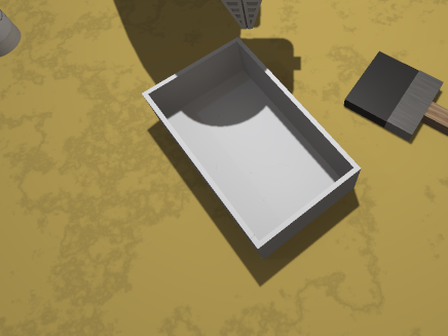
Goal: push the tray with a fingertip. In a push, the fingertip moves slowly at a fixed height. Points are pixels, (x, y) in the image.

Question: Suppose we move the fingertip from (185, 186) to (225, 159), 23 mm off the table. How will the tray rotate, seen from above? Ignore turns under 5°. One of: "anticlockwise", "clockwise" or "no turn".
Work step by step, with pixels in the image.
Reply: In the image, it goes mostly right.
The center of mass is at (250, 145). Projected to the push's height, it's at (249, 141).
The push's line passes through the center of mass.
Pushing right, through the center of mass, slides it with almost no turn.
Answer: no turn
